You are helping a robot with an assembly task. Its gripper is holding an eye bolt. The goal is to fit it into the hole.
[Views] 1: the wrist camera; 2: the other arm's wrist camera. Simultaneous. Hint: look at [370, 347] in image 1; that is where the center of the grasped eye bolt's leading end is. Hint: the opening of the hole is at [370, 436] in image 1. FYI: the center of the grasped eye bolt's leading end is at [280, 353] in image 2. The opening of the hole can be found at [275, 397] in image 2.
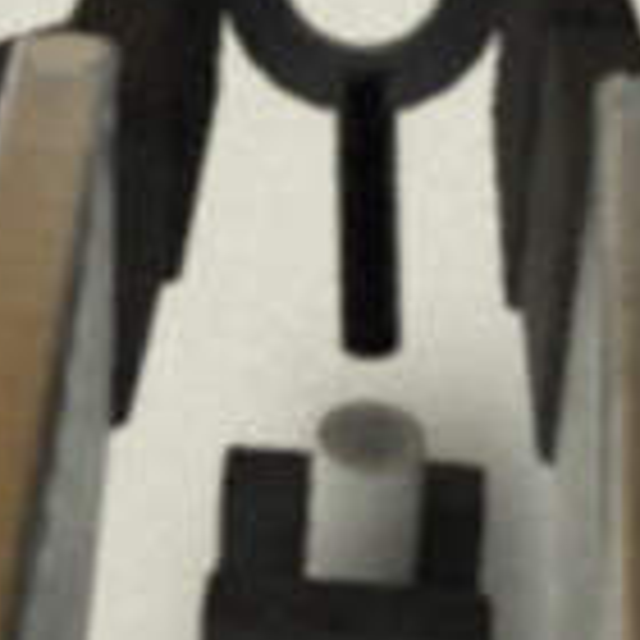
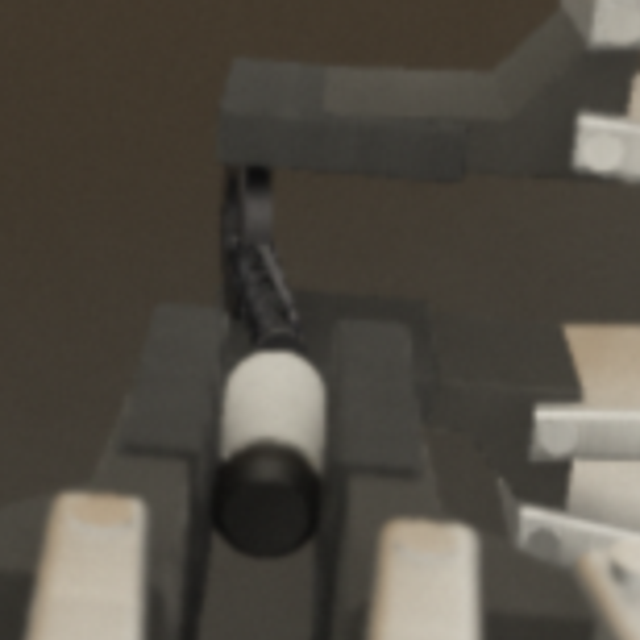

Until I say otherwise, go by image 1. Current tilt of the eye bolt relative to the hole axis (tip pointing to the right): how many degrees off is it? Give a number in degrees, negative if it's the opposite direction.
5.1
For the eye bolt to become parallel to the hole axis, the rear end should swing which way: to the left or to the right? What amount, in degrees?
right, 5.1 deg
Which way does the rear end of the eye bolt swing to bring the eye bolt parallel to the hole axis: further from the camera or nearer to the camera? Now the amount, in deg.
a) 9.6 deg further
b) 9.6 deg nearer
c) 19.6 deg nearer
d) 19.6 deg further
b
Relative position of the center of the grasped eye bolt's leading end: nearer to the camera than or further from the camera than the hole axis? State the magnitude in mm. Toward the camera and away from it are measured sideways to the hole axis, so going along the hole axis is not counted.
nearer, 0.1 mm
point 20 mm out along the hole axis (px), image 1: [385, 256]
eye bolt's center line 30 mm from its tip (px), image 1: [364, 33]
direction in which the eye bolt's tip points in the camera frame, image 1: [0.03, 0.98, 0.21]
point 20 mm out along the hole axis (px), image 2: [281, 325]
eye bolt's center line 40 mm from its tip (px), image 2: [241, 210]
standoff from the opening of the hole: 10.2 mm
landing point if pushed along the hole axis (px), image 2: [276, 391]
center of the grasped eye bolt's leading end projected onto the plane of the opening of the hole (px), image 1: [363, 436]
